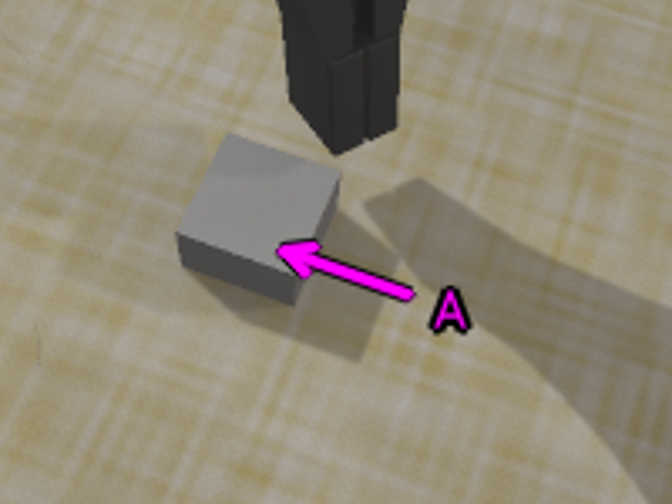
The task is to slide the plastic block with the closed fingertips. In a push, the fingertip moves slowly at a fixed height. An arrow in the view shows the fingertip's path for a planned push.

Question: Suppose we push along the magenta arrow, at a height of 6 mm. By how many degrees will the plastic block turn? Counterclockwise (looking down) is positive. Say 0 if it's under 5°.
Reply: -25
